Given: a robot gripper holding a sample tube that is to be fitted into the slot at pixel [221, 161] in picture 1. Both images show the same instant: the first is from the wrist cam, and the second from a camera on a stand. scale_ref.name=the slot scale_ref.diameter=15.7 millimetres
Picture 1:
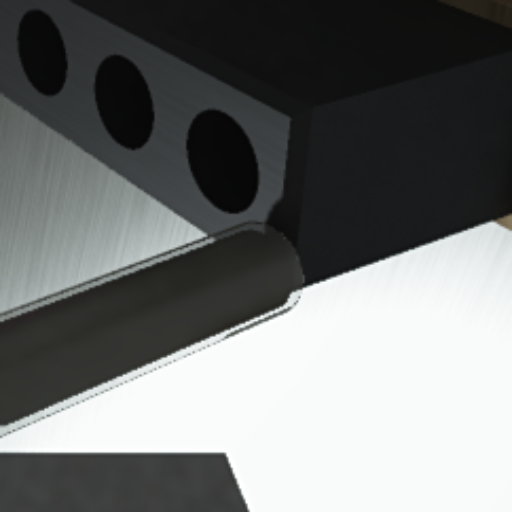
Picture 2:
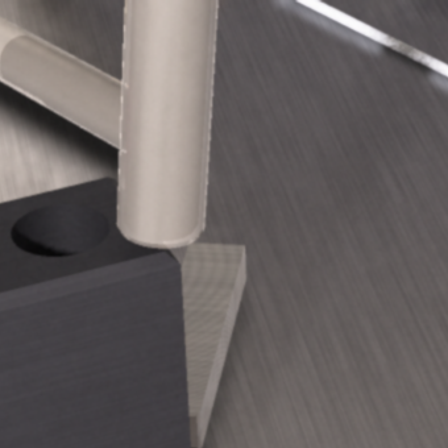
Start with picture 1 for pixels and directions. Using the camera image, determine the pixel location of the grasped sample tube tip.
[267, 266]
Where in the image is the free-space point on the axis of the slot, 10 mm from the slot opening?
[166, 177]
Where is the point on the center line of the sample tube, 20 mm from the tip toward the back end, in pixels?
[165, 307]
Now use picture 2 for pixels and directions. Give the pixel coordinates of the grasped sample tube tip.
[160, 230]
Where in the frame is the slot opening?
[60, 230]
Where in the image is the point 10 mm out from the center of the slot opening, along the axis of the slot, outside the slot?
[55, 174]
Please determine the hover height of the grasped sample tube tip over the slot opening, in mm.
2
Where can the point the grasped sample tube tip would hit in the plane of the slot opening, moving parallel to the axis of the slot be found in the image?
[161, 241]
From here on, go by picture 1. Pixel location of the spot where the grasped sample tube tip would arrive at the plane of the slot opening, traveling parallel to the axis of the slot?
[278, 262]
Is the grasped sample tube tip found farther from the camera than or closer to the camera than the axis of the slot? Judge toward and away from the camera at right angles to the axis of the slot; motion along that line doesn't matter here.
Closer
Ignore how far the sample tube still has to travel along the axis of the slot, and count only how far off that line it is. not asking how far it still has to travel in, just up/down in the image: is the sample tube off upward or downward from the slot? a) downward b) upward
a
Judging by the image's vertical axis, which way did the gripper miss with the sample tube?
Down
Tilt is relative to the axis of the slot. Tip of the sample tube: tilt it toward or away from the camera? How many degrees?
Toward, 7.7°
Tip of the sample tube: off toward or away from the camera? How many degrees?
Away, 7.7°
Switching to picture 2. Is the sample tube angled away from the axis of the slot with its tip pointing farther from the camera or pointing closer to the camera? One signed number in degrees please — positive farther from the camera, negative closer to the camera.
-5.4
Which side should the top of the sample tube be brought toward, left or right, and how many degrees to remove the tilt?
Left, 5.8°
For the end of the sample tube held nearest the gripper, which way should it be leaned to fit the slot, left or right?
left
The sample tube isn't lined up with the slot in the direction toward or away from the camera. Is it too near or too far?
Too near
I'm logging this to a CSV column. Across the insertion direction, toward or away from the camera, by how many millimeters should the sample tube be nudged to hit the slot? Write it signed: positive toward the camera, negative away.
-6
